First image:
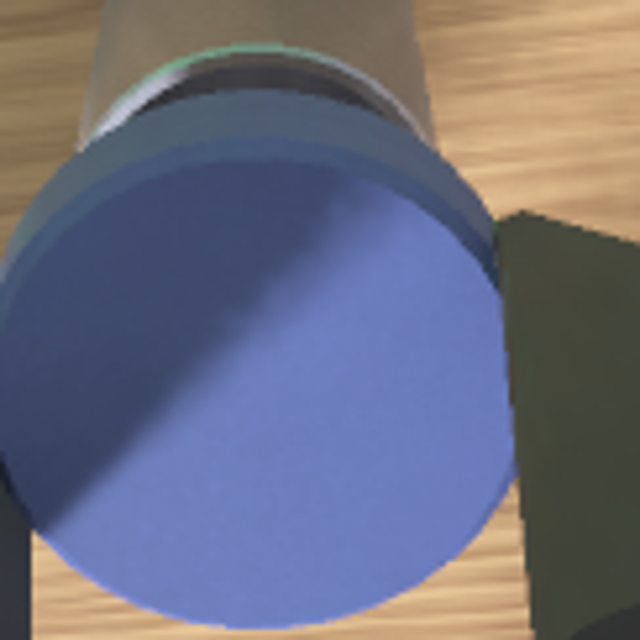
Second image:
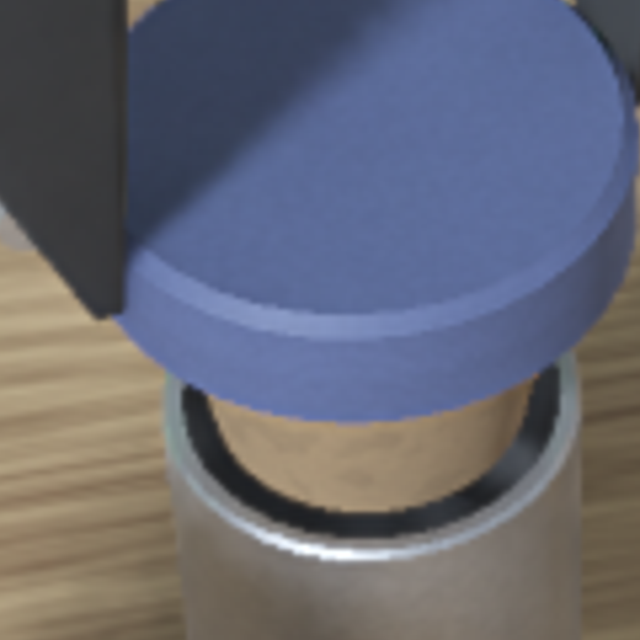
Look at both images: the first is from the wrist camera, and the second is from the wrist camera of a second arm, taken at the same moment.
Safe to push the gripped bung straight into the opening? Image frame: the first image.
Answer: Yes. It's lined up and straight, so push it straight in.
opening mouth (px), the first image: (257, 226)
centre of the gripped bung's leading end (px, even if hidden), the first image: (257, 228)
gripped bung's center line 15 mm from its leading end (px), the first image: (257, 324)
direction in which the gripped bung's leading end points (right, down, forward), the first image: [0.00, -0.35, 0.94]
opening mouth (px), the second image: (371, 392)
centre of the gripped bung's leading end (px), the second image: (371, 391)
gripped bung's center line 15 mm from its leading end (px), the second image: (362, 234)
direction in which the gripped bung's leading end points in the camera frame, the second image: [0.01, 0.66, 0.75]
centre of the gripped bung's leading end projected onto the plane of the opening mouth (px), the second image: (371, 393)
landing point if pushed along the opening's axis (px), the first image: (257, 227)

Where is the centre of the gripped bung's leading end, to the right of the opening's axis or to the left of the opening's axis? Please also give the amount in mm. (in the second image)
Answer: 0 mm
